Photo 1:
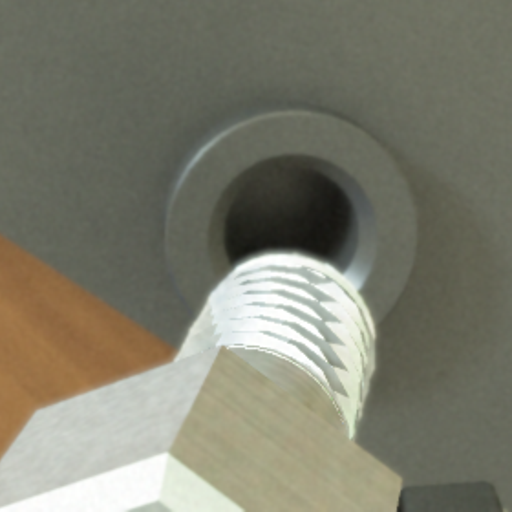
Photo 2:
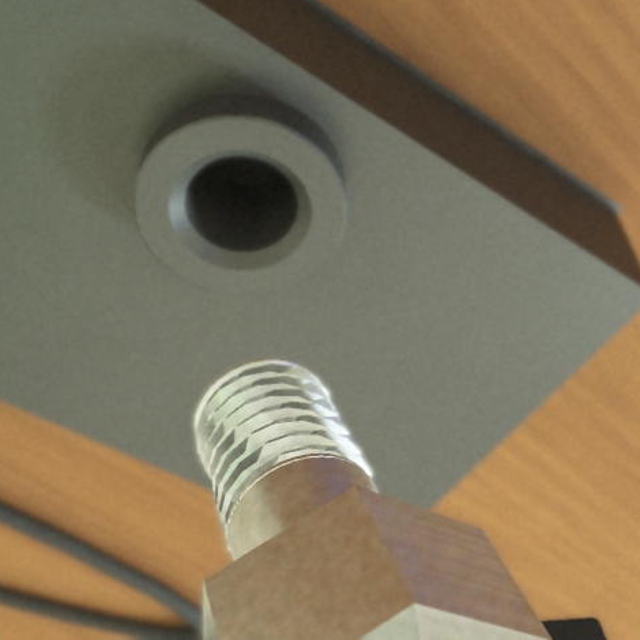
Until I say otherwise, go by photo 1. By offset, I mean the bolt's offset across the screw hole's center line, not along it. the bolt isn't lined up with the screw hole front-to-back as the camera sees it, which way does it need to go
back, away from the camera
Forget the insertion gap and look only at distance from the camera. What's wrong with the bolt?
Too close to the camera.
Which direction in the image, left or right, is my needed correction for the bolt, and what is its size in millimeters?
Right, 3 mm
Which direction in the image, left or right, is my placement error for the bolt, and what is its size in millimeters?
Left, 3 mm
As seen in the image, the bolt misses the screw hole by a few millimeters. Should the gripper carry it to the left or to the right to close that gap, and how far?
To the right, 3 mm
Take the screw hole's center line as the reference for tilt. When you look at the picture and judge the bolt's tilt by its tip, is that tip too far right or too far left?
The tip is too far right.
